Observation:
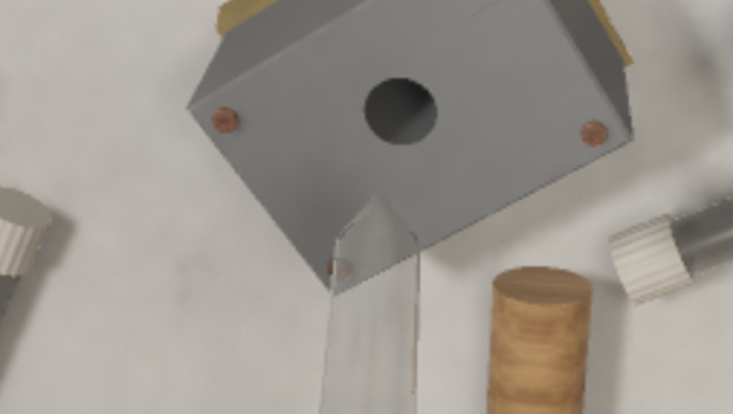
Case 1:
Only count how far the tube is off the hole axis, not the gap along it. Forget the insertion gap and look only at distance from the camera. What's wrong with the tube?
Too close to the camera.
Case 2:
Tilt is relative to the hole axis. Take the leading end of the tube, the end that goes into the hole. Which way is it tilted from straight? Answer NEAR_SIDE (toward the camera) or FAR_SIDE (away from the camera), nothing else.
NEAR_SIDE
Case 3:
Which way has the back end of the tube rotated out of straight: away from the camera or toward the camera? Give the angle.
Away from the camera, 11°
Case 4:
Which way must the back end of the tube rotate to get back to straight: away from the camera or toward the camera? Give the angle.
Toward the camera, 11°
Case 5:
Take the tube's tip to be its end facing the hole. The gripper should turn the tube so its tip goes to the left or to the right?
So the tip goes to the right.
